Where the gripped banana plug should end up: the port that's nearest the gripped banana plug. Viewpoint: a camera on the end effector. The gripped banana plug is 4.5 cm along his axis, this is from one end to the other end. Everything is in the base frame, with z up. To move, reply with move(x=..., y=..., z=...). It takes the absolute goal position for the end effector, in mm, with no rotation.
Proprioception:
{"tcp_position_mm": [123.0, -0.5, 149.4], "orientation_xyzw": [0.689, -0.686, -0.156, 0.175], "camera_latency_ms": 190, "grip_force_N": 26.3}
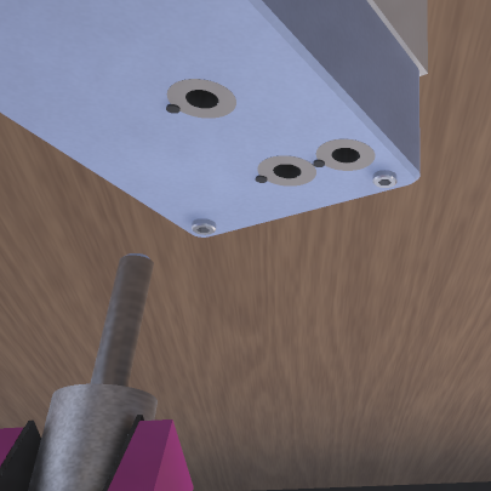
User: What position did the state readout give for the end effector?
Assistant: [123.0, -0.5, 149.4]

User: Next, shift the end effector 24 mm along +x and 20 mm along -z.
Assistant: move(x=147.0, y=-0.5, z=129.4)

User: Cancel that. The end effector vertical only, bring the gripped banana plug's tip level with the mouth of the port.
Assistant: move(x=123.0, y=-0.5, z=118.8)
